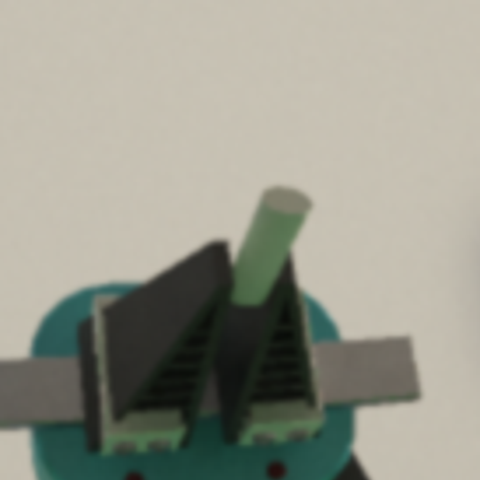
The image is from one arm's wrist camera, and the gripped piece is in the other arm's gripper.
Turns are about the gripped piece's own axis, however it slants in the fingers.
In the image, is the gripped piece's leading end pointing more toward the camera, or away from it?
Toward

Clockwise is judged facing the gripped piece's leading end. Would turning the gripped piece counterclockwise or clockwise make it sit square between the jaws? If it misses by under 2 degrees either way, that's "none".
Counterclockwise

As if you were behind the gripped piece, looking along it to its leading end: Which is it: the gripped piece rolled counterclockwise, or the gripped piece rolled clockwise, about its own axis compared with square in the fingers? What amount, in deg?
15 degrees counterclockwise
